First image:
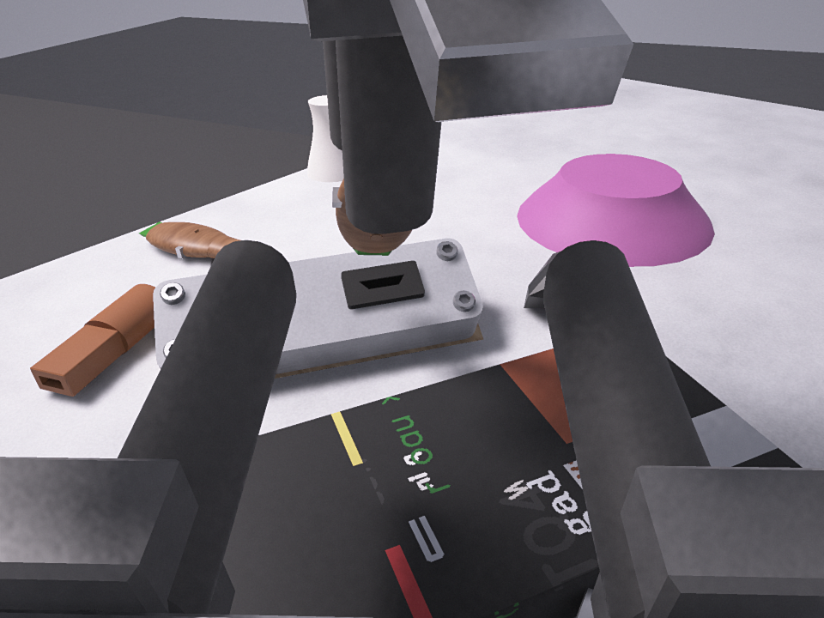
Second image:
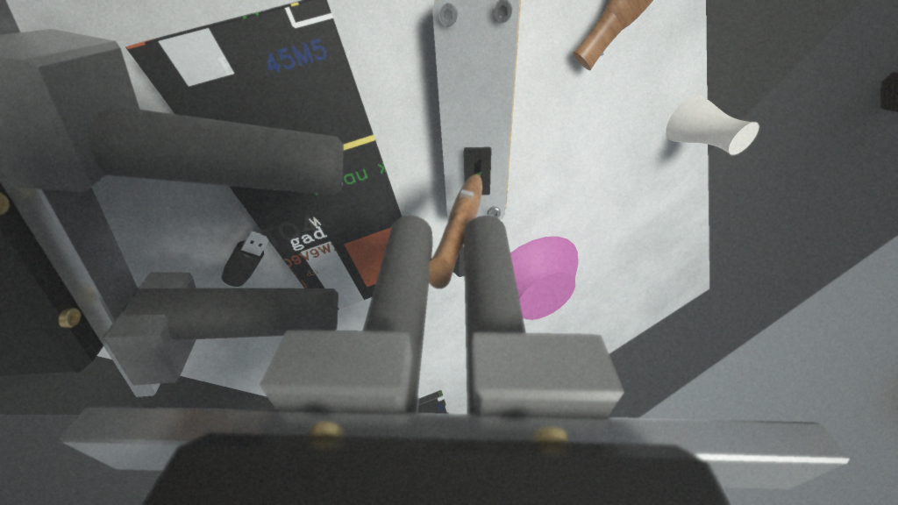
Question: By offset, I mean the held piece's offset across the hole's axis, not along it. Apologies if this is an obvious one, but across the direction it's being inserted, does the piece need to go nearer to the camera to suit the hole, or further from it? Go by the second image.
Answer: further

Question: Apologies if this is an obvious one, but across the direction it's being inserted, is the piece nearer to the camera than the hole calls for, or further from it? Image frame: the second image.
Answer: nearer

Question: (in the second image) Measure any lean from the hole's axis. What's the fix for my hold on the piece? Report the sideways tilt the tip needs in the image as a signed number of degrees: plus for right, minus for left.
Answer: -8°

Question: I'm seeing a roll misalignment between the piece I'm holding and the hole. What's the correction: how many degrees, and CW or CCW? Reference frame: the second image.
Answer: 12° CCW

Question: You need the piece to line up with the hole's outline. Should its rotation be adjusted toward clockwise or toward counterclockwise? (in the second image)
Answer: It should be adjusted toward counterclockwise.

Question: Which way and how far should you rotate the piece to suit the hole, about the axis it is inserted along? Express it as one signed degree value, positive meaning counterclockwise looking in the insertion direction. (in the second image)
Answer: +12°
